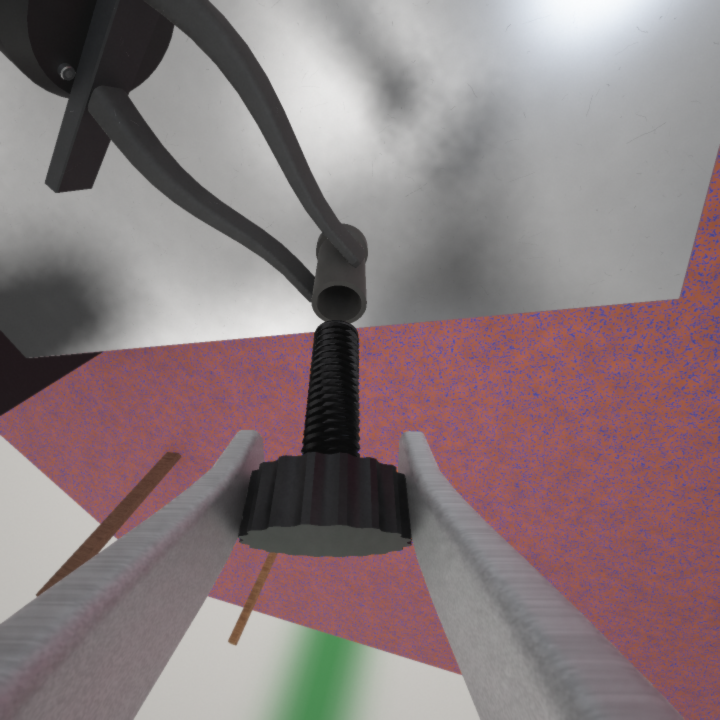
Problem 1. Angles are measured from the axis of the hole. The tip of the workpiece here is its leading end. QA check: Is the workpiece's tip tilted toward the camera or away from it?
The tip is tilted 4° toward the camera.
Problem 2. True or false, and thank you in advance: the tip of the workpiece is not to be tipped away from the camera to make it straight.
False
